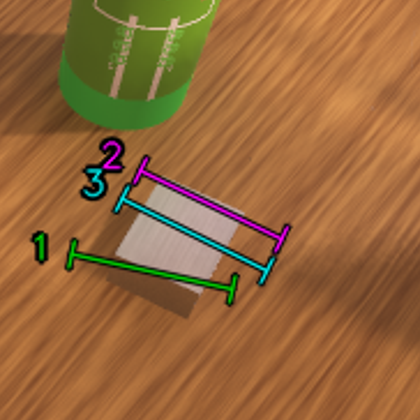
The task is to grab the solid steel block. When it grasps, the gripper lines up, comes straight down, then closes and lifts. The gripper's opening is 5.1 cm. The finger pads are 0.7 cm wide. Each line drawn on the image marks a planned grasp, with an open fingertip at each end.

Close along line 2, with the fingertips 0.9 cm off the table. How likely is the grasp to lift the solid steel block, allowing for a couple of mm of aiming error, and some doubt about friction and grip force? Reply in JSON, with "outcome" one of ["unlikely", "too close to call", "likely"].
{"outcome": "unlikely"}
